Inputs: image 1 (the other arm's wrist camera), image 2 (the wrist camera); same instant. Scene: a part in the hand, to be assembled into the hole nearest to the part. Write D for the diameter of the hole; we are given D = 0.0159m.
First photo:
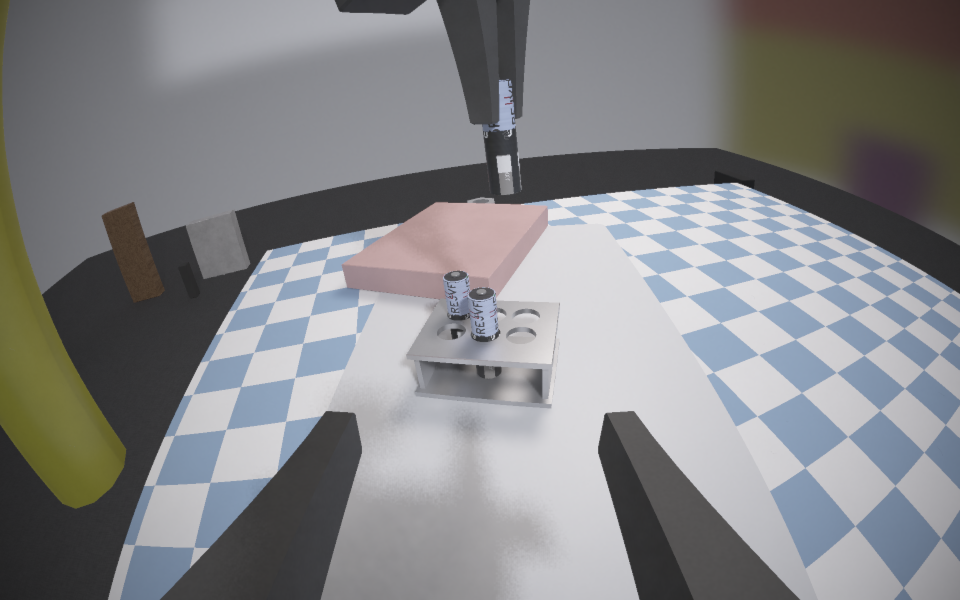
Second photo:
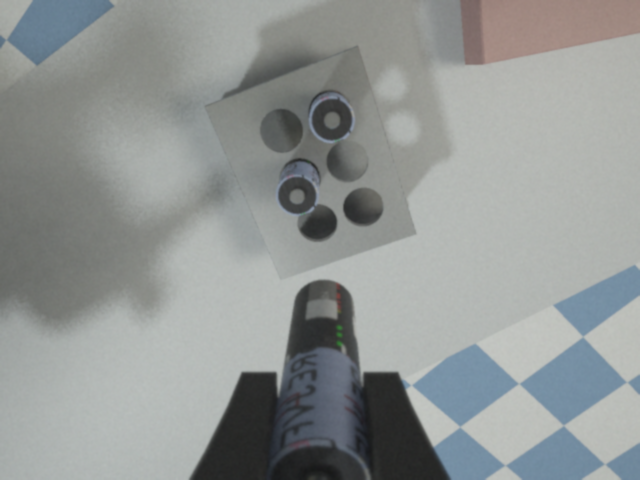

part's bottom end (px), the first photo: [505, 191]
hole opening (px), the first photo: [521, 335]
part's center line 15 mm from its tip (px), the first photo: [502, 159]
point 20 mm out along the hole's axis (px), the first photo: [519, 301]
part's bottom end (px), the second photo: [323, 306]
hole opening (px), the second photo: [317, 223]
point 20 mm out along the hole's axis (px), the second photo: [317, 241]
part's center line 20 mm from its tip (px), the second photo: [322, 354]
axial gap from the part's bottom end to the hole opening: 75.2 mm
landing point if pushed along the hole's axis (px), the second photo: [322, 211]
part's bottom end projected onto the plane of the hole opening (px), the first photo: [514, 331]
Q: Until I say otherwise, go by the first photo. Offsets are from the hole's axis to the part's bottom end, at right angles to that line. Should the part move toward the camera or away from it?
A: toward
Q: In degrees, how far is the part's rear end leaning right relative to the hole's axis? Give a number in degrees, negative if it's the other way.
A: -1
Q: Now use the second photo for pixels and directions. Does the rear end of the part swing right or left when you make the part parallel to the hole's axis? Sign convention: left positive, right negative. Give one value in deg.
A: -1
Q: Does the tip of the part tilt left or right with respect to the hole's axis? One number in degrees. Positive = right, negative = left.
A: 1
